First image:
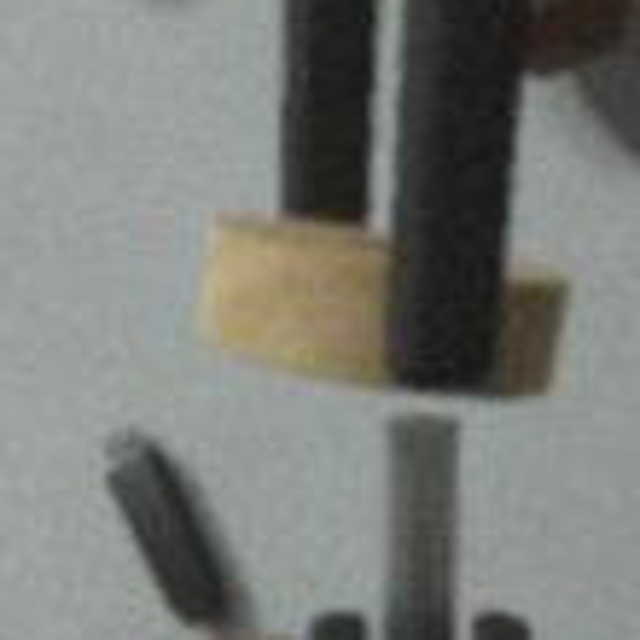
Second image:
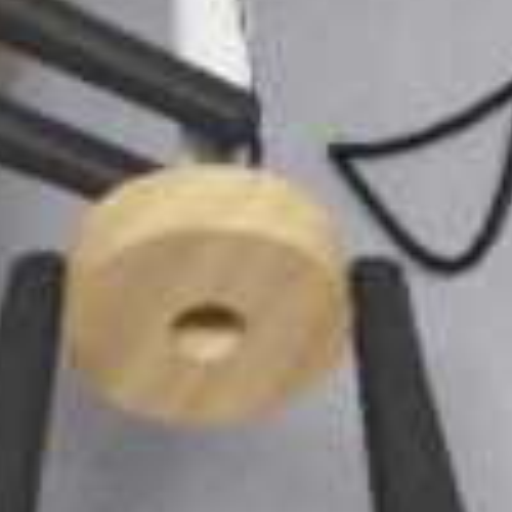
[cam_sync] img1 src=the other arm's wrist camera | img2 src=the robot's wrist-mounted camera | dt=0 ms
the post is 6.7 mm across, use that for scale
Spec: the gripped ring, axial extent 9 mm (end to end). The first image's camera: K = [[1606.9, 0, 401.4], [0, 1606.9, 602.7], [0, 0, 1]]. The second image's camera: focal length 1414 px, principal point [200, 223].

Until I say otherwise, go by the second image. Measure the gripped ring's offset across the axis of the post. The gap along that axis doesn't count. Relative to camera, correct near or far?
Far

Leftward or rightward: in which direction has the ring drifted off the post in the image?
Leftward

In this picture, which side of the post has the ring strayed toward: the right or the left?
It has strayed toward the left.

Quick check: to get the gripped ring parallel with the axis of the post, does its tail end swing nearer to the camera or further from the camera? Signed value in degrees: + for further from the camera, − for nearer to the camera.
-9.3

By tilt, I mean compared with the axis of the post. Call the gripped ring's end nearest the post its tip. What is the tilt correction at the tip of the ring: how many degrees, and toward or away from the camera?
9.3° away from the camera
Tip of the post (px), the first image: [421, 422]
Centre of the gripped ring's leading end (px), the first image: [376, 359]
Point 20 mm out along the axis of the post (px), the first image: [424, 180]
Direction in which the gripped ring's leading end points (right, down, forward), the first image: [-0.16, 0.94, 0.29]
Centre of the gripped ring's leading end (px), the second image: [205, 267]
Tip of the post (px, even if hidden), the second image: [228, 269]
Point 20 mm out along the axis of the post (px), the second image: [236, 390]
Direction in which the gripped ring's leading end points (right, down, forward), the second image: [-0.02, -0.69, 0.72]
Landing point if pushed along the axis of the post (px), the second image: [204, 233]
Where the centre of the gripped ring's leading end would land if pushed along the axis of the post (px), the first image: [375, 433]
